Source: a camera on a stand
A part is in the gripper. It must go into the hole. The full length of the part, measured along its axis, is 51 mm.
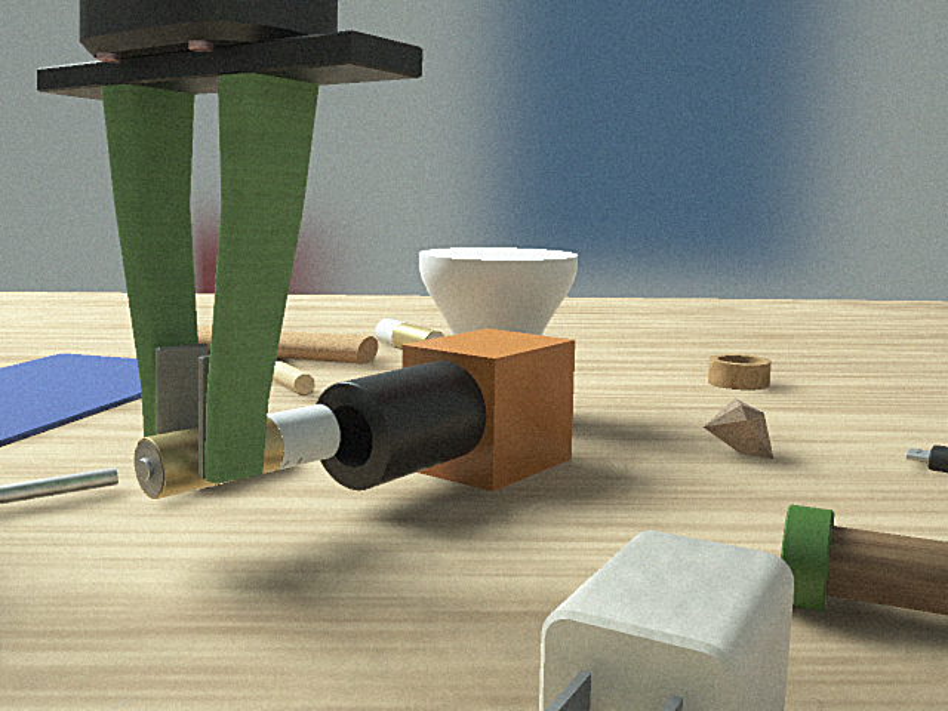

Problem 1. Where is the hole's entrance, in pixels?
(349, 436)

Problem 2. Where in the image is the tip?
(323, 431)

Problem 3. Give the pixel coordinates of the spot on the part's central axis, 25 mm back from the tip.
(242, 448)

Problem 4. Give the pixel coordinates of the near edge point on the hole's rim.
(371, 430)

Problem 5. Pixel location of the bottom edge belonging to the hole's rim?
(357, 467)

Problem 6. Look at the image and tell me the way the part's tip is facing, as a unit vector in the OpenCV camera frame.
[0.69, -0.12, 0.71]

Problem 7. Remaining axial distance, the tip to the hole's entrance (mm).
6.1 mm

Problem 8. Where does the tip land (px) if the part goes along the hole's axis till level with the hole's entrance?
(340, 426)

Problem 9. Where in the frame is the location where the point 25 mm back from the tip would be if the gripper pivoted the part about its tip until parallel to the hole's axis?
(249, 451)

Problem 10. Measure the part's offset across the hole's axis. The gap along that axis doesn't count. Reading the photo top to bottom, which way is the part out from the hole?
Toward the top

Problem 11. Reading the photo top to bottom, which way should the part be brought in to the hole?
Toward the bottom

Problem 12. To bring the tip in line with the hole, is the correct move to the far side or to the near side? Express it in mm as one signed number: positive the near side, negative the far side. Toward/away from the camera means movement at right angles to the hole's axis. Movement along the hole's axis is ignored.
2.4

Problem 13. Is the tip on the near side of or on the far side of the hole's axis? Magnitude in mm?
far side, 2.4 mm

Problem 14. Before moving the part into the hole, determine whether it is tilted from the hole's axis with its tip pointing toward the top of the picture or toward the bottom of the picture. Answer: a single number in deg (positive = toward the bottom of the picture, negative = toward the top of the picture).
2

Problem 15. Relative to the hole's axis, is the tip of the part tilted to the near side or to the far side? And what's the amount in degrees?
near side, 6 deg

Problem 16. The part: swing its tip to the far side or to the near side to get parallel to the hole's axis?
far side
